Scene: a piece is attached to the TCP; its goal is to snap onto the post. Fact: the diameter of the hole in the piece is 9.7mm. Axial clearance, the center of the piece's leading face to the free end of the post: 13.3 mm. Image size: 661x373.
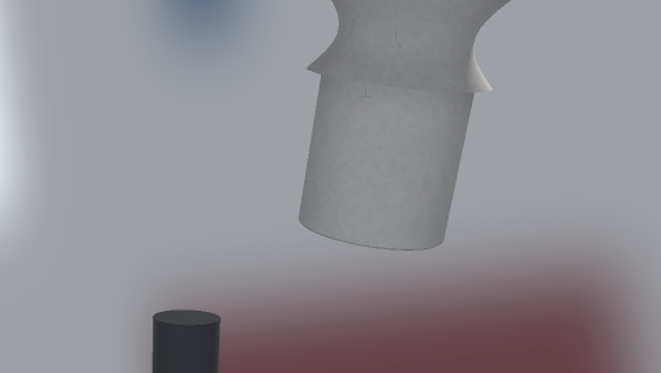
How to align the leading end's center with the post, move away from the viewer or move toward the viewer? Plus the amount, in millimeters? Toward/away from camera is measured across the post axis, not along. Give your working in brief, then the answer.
Leading end at (369, 229), post at (186, 317)
Gap along the axis ≈ 13.3 mm
Pushed straight on, it lands at (363, 330)
Its miss has a component of 4.4 px toward the viewer
Scale that way ≈ 1.68 px/mm
Offset = 4.4 / 1.68 = 2.6 mm
Answer: 2.6 mm away
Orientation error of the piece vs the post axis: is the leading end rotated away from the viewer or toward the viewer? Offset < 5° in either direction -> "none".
Away
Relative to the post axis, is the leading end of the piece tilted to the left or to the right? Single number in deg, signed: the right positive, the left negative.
-6
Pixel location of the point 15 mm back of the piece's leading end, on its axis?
(390, 114)
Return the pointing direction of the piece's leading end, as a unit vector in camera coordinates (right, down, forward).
[-0.09, 0.95, 0.31]
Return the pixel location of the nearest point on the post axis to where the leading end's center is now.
(189, 221)
